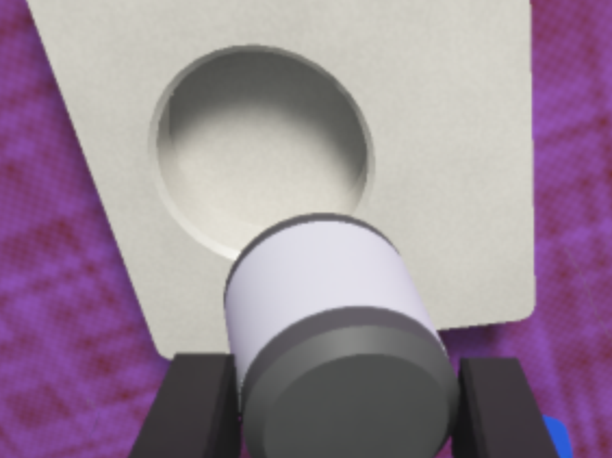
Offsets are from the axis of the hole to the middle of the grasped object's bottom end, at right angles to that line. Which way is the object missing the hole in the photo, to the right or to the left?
It's missing it to the right.

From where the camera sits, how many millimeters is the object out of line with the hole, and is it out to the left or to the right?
10.6 mm, to the right

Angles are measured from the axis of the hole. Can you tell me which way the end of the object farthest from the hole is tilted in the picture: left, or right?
Right
